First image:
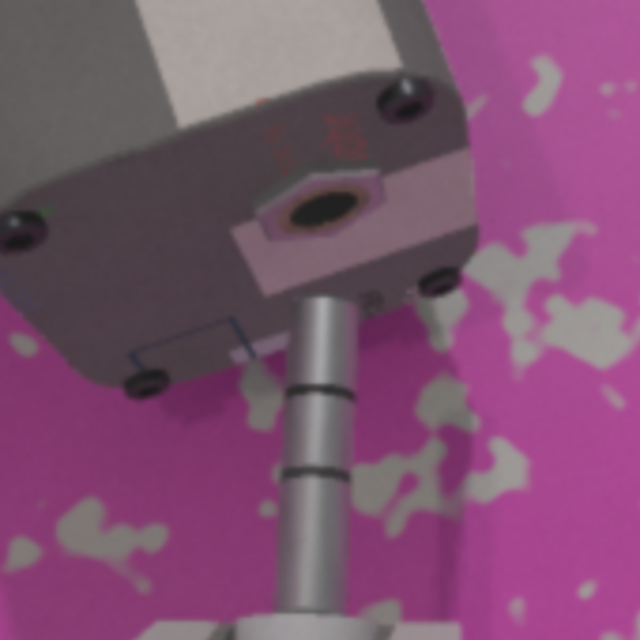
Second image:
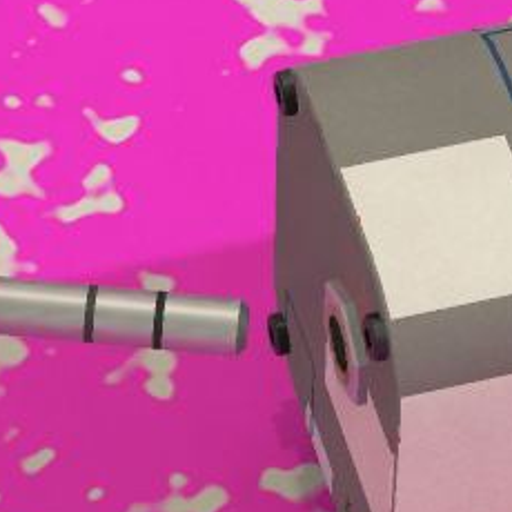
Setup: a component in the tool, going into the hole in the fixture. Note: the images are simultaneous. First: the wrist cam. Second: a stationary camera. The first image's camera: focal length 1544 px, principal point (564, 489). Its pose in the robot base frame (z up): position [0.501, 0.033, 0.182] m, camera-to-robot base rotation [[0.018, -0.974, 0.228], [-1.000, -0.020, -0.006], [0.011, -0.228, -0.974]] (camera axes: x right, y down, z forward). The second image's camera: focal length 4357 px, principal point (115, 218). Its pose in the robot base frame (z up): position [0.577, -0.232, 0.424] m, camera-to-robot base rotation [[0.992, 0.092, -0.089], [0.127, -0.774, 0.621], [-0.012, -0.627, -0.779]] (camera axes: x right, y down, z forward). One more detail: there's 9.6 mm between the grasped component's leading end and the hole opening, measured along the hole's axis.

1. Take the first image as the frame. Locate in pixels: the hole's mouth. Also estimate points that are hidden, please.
(323, 209)
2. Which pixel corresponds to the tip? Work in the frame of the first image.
(324, 299)
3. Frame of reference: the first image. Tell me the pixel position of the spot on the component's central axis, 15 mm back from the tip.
(317, 458)
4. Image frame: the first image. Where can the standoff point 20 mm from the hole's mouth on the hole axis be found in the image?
(393, 400)
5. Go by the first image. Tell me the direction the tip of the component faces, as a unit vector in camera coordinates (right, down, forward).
[0.01, -0.97, 0.24]
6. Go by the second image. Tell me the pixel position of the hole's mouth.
(338, 344)
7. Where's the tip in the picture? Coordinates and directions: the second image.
(247, 328)
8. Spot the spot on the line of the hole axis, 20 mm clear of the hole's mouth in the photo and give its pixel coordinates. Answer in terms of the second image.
(161, 381)
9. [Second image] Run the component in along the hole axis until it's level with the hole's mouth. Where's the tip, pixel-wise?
(332, 310)
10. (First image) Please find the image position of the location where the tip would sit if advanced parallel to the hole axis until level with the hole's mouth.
(291, 208)
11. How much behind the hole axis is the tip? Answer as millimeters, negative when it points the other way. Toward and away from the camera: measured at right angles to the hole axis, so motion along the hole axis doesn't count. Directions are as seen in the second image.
-0.4
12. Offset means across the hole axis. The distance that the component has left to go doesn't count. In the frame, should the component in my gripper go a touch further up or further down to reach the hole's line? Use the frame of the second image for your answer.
down
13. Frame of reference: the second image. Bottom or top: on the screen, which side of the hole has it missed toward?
top
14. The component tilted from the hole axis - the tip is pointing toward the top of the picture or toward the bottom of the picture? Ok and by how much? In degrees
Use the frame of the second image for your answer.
17 degrees down
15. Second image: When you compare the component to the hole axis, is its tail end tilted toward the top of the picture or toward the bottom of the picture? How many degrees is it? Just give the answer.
17 degrees up
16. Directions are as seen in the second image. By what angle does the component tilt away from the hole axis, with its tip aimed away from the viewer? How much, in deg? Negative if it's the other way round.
-12
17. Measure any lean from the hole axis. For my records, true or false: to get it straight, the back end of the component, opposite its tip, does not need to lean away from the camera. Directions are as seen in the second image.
True
